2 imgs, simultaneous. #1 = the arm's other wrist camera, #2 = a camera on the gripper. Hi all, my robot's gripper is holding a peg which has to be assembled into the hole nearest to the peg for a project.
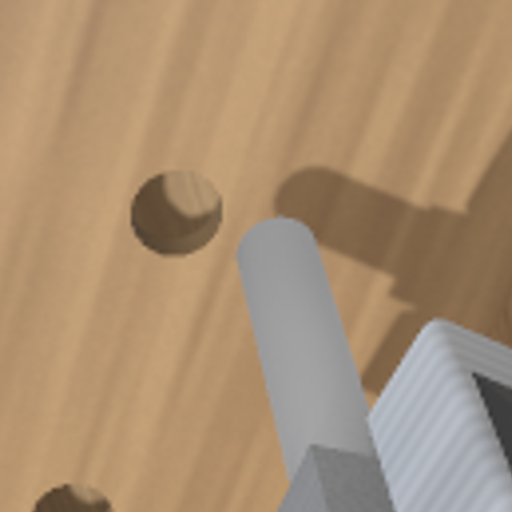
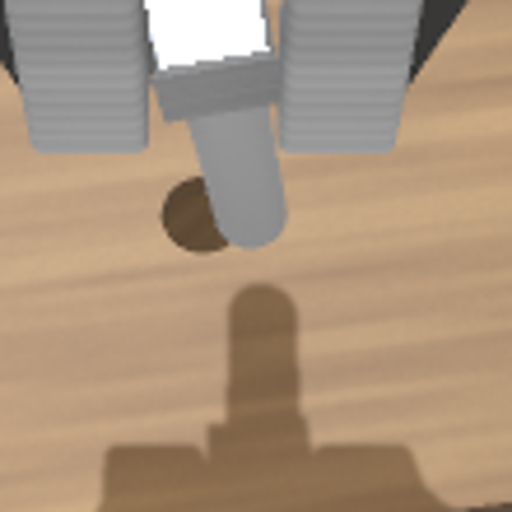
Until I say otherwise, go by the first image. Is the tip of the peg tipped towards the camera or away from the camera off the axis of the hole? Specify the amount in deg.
Towards, 6 degrees
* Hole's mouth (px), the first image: [176, 214]
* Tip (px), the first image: [276, 252]
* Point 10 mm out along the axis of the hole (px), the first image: [187, 262]
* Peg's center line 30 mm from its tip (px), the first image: [343, 494]
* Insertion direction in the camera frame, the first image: [-0.03, -0.55, 0.84]
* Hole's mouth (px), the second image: [203, 214]
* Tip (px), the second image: [251, 215]
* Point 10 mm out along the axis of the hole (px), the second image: [202, 170]
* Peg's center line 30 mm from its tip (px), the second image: [217, 68]
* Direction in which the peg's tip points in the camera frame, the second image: [0.10, 0.35, 0.93]
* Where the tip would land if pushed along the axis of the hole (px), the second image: [248, 267]
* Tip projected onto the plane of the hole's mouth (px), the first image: [255, 193]
